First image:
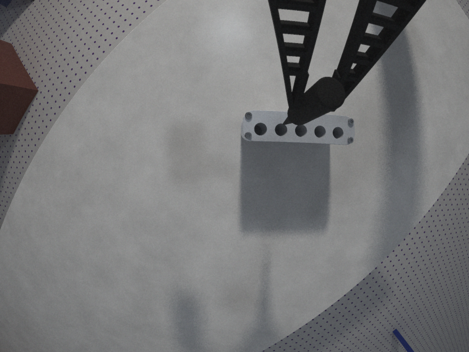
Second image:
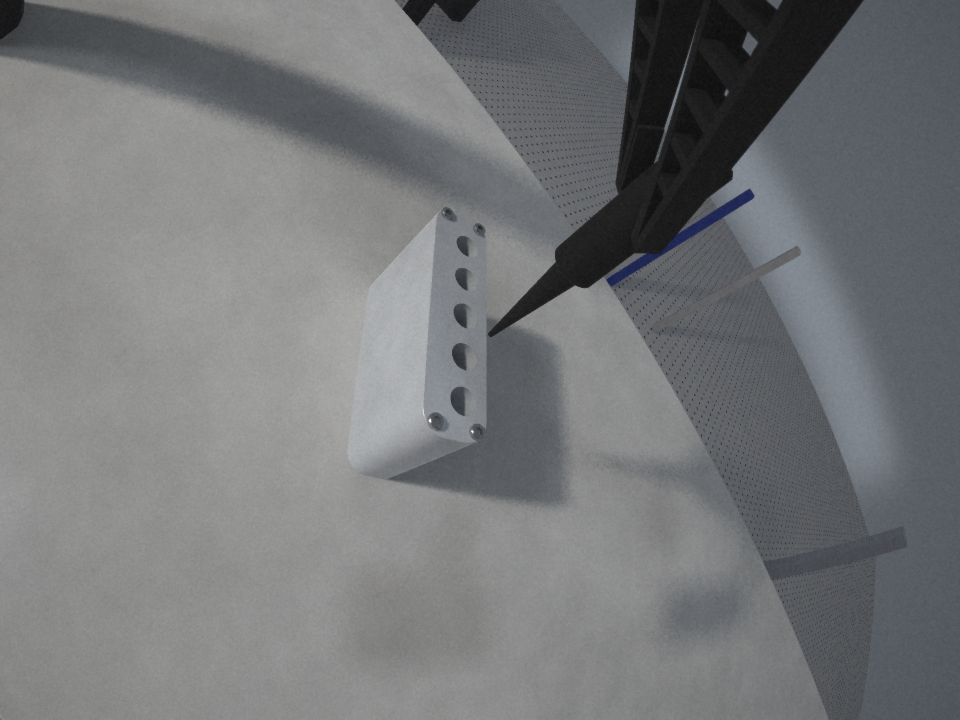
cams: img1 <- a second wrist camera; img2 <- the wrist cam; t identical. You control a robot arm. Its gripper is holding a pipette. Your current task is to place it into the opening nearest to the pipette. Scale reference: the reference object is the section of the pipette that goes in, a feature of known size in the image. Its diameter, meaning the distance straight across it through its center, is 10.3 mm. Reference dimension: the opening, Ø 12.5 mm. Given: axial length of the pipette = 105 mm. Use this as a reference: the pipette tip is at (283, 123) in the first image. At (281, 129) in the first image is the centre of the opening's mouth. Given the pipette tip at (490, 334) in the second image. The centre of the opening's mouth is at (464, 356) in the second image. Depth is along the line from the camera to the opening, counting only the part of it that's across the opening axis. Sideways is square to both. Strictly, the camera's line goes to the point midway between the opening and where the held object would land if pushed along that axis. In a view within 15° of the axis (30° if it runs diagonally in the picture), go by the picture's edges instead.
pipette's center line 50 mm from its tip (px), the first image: (299, 113)
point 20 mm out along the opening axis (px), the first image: (285, 128)
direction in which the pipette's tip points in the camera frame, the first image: [-0.01, -0.07, 1.00]
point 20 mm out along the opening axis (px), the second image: (494, 336)
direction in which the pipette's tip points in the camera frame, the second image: [-0.53, 0.41, 0.74]
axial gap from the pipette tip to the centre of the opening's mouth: 23.0 mm
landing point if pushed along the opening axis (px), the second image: (455, 357)
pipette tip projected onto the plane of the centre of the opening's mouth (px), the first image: (279, 125)
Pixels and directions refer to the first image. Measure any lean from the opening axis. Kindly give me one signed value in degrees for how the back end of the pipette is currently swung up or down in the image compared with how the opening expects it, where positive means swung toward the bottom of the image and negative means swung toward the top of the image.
-5°
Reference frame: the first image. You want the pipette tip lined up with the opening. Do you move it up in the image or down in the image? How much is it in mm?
down, 4.2 mm
